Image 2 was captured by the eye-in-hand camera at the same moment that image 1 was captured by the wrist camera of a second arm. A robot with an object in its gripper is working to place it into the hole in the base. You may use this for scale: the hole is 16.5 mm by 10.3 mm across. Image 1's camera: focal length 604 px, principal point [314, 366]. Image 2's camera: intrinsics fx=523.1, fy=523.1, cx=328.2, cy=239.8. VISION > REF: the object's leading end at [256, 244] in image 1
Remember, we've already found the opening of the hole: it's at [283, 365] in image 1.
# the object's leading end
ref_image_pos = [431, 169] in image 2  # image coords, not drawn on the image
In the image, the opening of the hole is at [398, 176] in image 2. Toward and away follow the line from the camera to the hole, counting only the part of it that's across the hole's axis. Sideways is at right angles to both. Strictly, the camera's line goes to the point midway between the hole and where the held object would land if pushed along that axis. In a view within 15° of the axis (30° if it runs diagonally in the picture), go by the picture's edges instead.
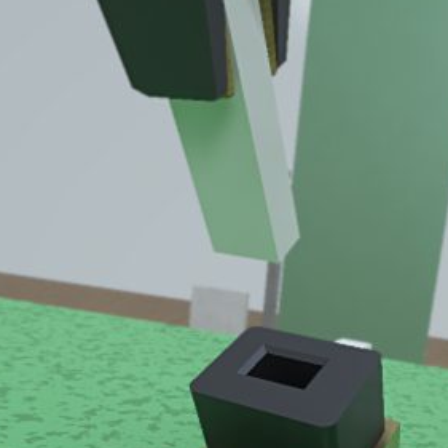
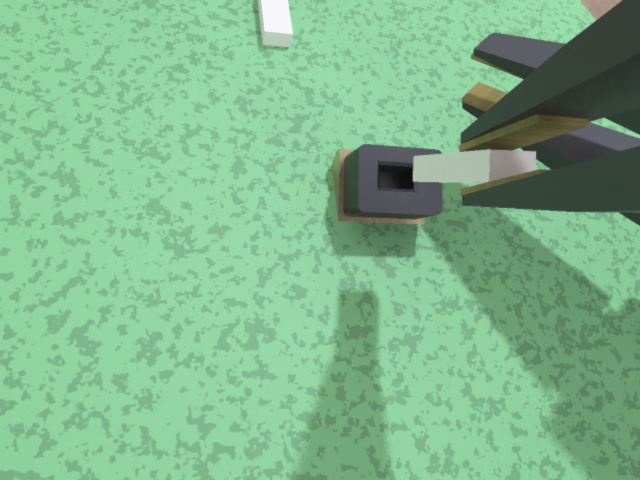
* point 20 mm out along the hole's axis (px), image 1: [271, 294]
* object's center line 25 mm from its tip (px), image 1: [229, 129]
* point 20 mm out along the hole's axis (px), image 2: [416, 169]
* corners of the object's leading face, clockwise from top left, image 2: [413, 156], [450, 157], [449, 182], [412, 181]
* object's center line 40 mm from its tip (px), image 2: [493, 167]
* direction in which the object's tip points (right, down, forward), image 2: [-0.29, -0.11, 0.95]
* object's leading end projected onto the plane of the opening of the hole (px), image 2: [398, 182]
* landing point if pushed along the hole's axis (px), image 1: [278, 371]
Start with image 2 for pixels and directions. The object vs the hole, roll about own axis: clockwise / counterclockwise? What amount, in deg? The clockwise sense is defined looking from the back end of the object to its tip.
counterclockwise, 2 degrees
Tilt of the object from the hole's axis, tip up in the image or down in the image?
up
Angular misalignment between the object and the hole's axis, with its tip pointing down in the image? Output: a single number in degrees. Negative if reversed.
-9
